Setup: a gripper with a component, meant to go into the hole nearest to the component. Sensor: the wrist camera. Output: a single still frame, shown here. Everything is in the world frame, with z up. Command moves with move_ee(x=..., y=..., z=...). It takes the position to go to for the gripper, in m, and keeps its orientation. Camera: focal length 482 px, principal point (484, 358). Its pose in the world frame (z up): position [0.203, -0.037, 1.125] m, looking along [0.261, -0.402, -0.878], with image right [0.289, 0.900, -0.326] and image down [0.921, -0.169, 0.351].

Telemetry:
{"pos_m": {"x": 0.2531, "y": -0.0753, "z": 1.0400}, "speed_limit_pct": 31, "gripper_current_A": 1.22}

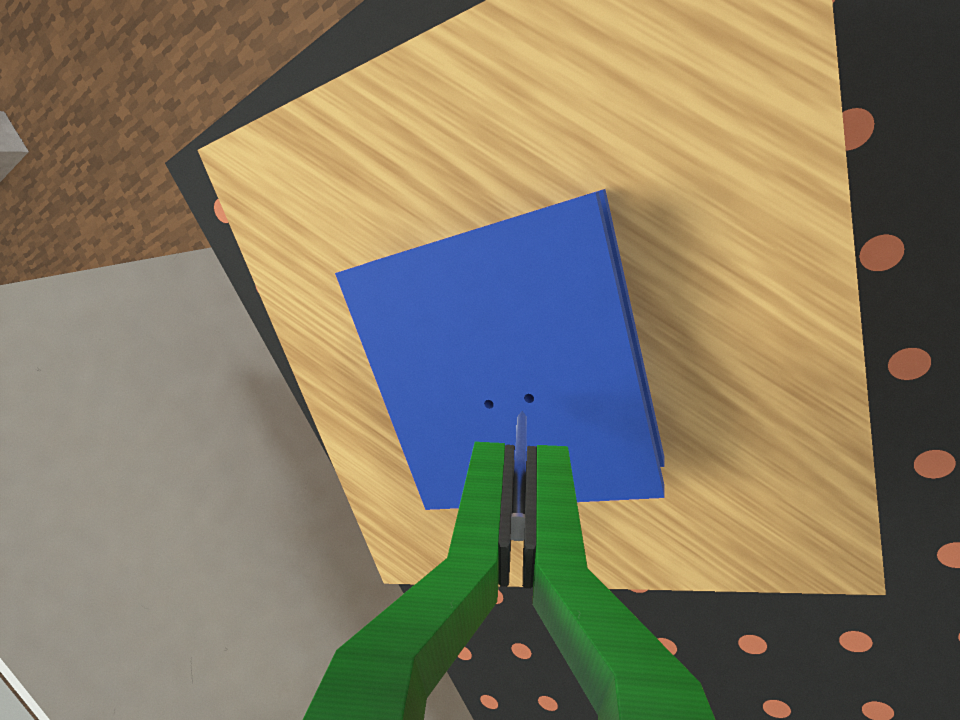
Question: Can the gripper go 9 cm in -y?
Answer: move_ee(x=0.2531, y=-0.1653, z=1.0400)
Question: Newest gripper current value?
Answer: 1.22 A
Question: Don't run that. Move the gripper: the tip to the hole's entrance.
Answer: move_ee(x=0.2534, y=-0.0757, z=1.0311)
